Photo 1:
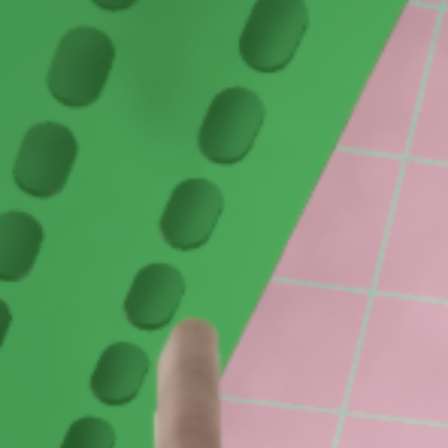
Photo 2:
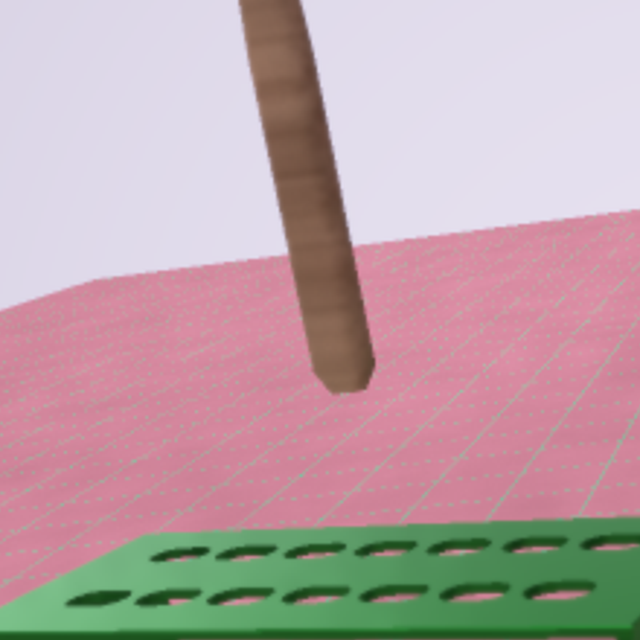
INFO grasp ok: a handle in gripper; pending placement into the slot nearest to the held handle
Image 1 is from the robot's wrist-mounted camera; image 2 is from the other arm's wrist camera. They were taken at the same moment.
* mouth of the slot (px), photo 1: (191, 214)
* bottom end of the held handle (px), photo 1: (187, 338)
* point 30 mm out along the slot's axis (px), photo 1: (192, 306)
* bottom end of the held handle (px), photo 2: (349, 390)
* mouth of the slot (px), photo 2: (393, 593)
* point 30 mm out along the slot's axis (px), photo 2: (361, 435)
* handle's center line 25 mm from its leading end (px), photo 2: (320, 250)
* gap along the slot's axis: 3.83 cm
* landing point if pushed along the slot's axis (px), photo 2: (391, 592)
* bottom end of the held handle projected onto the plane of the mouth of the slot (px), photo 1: (187, 218)

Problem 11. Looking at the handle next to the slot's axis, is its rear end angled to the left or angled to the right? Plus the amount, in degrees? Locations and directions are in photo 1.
0°

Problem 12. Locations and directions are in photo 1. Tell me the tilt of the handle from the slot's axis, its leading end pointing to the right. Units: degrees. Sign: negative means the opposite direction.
0

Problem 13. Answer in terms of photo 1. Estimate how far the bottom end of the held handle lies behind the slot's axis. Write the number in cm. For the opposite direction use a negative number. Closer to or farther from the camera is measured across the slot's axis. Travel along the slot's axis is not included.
+0.06

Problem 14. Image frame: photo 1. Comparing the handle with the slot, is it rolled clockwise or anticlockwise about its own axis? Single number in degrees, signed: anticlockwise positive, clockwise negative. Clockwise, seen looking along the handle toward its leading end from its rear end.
0
